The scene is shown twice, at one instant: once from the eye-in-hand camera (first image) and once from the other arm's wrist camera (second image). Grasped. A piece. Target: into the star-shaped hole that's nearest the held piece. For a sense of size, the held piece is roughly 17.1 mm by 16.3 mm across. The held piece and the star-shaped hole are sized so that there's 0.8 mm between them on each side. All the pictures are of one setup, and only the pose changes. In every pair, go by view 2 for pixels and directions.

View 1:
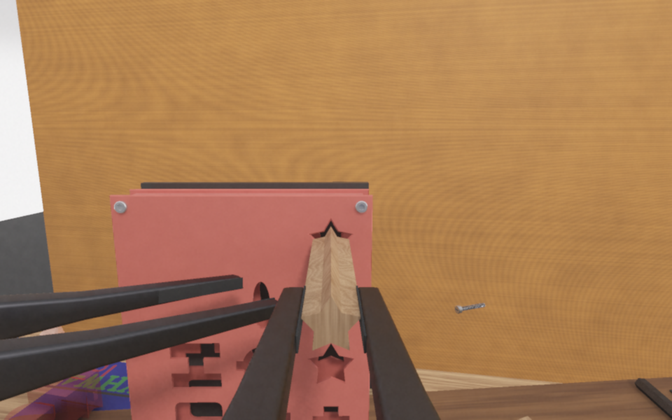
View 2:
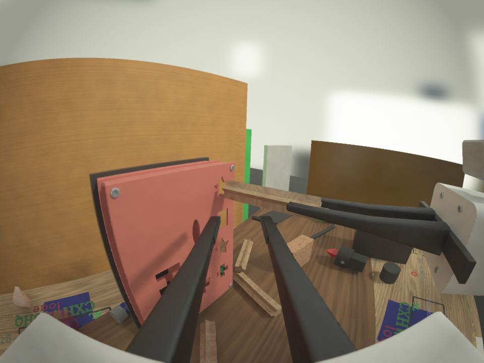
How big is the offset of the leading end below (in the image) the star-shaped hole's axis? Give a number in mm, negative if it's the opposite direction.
0.0

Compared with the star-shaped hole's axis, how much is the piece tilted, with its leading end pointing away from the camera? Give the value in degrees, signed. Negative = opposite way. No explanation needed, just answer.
0
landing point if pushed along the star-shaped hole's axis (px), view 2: [221, 187]

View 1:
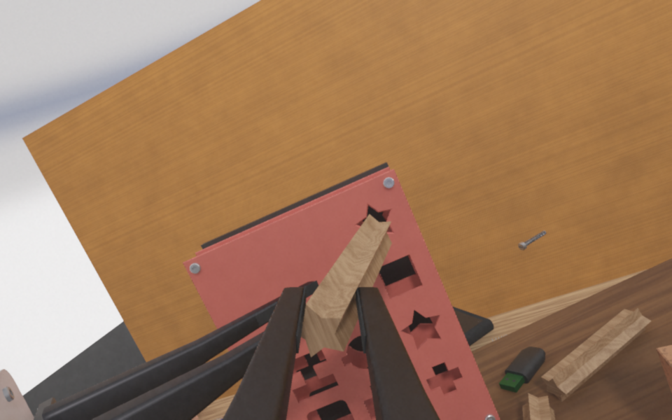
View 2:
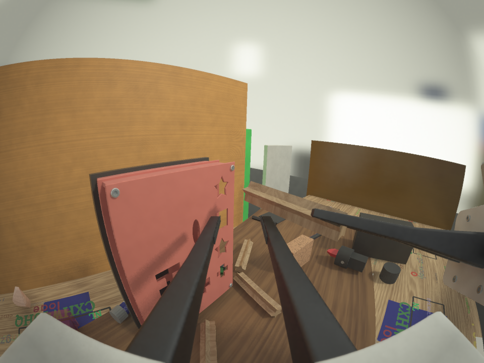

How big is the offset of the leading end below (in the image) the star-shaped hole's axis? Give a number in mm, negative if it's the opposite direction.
-2.2

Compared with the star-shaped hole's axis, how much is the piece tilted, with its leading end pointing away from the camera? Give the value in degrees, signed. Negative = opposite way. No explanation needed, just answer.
17
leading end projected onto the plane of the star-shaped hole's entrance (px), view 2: [220, 185]

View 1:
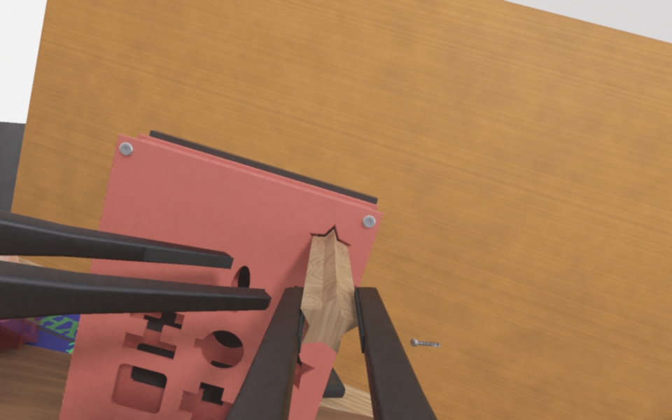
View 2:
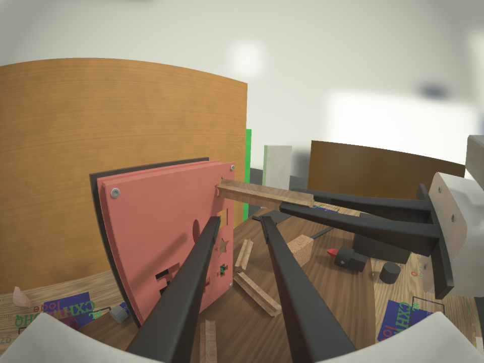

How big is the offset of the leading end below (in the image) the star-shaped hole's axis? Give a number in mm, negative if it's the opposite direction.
-0.1

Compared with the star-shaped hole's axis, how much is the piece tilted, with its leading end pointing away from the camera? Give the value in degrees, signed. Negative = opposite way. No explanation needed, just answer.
0
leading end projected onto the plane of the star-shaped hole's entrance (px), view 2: [221, 187]
